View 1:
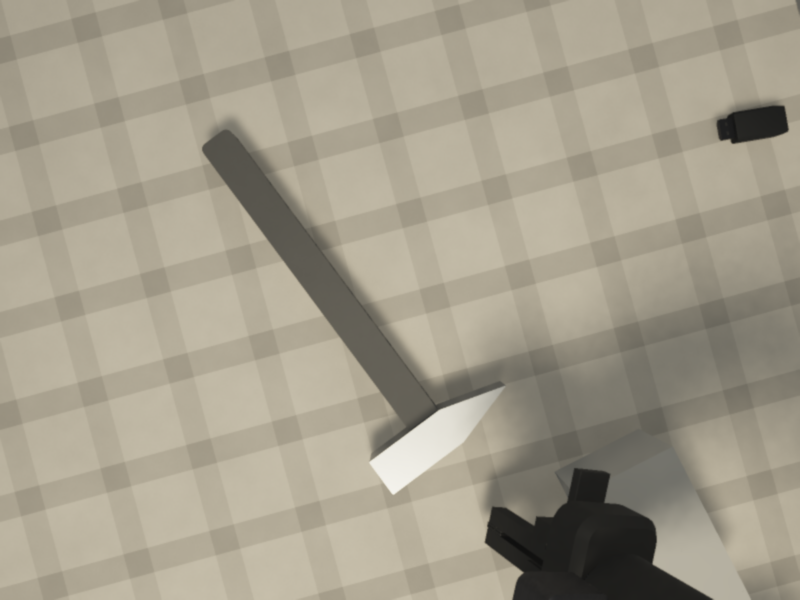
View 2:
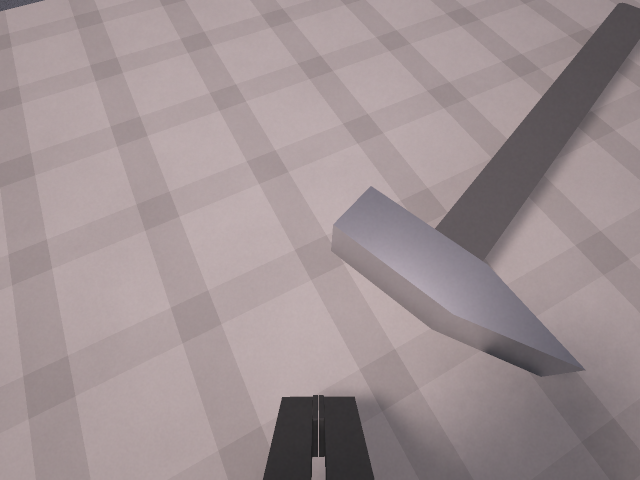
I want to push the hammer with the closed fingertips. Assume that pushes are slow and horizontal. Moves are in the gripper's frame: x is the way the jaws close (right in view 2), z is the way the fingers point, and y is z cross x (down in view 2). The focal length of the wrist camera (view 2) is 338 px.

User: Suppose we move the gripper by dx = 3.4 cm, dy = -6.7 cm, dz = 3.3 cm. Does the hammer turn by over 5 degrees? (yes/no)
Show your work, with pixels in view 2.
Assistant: The push goes from (318, 411) to (398, 214).
In view 2, it goes mostly up.
The center of mass is at (446, 247). Projected to the push's height, it's at (453, 238).
The push's line passes left of the center of mass.
Pushing up, left of the center of mass, turns it clockwise.
Answer: yes
